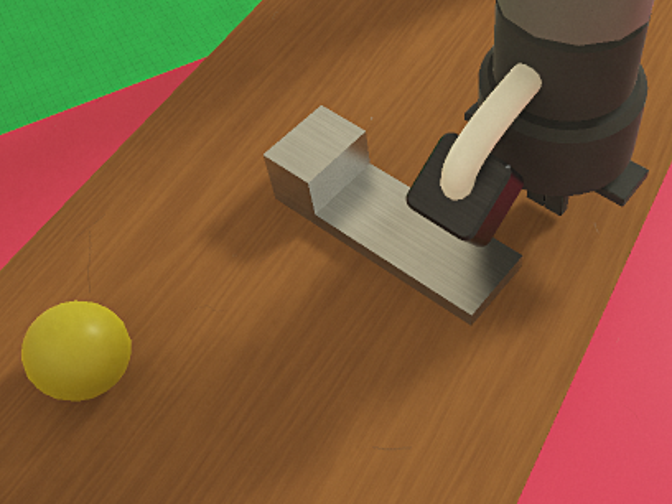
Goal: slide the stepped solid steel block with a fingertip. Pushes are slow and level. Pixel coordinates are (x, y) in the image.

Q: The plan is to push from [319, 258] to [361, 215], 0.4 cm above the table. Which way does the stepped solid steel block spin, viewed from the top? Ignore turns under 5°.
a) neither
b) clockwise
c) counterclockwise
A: a
